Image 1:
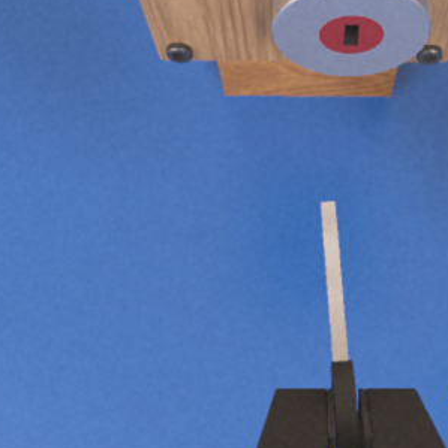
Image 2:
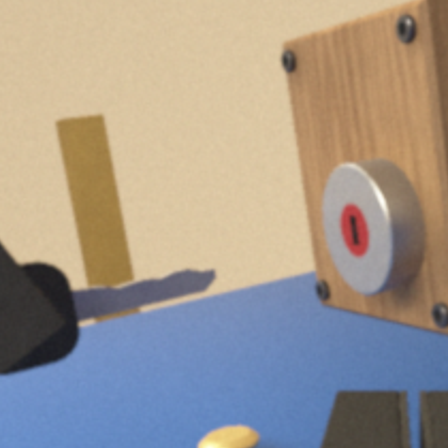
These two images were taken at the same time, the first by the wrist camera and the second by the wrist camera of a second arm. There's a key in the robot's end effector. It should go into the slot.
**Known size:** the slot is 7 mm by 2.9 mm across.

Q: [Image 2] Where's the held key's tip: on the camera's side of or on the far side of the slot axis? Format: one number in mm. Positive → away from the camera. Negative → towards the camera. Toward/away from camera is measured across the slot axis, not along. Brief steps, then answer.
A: Image 2: tip at [213, 272], slot at [354, 230]
Image 1: tip at [327, 203], slot at [351, 35]
Let g be the gap along the axis, d the offset away from image 2's camera, and s the offset downward in image 2
s ≈ 2.6 mm
In image 2 it looks 31.6 mm out along the axis: 0.87 g + 0.49 d = 31.6
In image 1 it looks -4.7 mm across the axis (right is positive): -1.0 d + 0.09 s = -4.7
Solving: g = 33.5 mm, d = 4.9 mm
Final answer: +4.9
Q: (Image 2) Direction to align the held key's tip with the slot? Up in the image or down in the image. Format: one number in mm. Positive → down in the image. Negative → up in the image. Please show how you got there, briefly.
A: Tip at [213, 272], slot at [354, 230]
Gap along the axis ≈ 33.4 mm
Pushed straight in, it lands at [346, 243]
Its miss has a component of 11.3 px down in the image
Scale that way ≈ 4.33 px/mm
Offset = 11.3 / 4.33 = 2.6 mm
Final answer: -2.6
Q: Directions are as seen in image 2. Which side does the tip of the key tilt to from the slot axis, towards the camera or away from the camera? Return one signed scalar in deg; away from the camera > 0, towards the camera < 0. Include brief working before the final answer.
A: Tip at [213, 272]
30 mm back along its center line: [73, 305]
If it were straight, that would be at [70, 304]
The difference has a component of 2.2 px towards the camera
At about 1.03 px/mm, that's 2.2 / 1.03 = 2.1 mm
Its back end leans asin(2.1 / 30) = 4° that way, so its tip points away from the camera
Final answer: +4
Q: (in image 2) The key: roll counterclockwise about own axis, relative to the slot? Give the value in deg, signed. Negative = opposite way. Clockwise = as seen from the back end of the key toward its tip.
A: +1
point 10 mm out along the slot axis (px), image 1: [351, 81]
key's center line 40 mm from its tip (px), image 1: [345, 419]
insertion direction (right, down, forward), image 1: [0.00, -0.97, 0.24]
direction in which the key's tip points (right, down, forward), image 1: [-0.07, -0.97, 0.24]
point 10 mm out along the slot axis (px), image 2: [316, 238]
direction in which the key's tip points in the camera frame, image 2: [0.80, -0.21, 0.57]
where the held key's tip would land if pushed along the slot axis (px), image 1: [327, 45]
